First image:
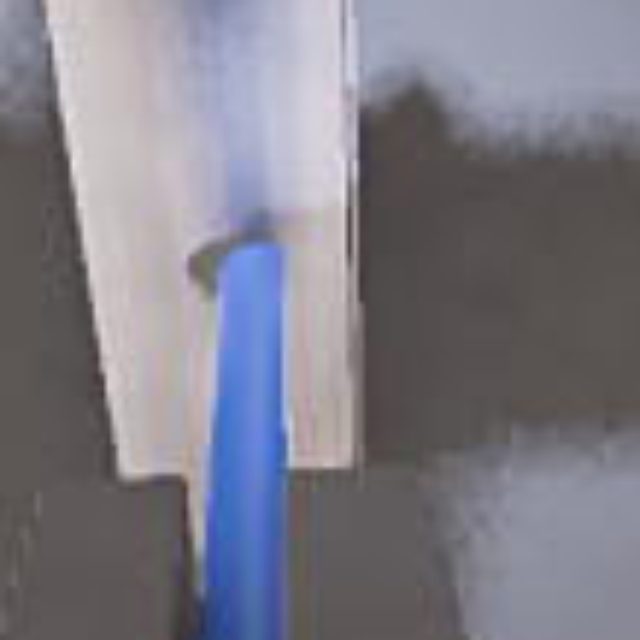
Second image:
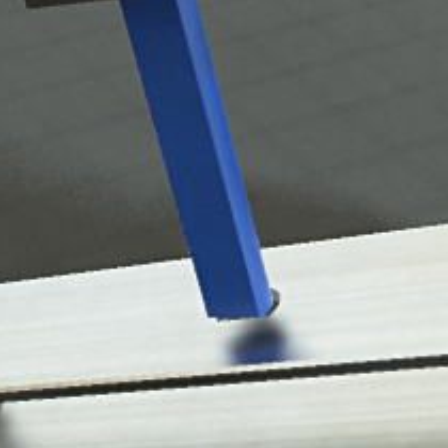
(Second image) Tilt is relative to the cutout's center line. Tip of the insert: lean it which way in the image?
Right
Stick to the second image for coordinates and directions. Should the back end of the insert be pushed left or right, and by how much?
Left, 6.5°
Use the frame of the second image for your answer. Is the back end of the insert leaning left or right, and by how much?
Right, 6.5°
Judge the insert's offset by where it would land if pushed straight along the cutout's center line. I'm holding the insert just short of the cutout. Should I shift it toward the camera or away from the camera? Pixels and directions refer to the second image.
I should shift it away from the camera.
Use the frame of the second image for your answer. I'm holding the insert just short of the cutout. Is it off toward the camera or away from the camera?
It's off toward the camera.
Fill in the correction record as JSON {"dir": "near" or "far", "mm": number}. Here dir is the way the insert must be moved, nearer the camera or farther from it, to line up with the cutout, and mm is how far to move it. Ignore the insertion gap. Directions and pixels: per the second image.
{"dir": "far", "mm": 3.0}
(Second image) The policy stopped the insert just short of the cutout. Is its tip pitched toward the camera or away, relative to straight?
Its tip is pitched away from the camera.
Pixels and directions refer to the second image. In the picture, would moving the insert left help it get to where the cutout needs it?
No
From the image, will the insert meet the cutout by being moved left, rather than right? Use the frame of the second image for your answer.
No
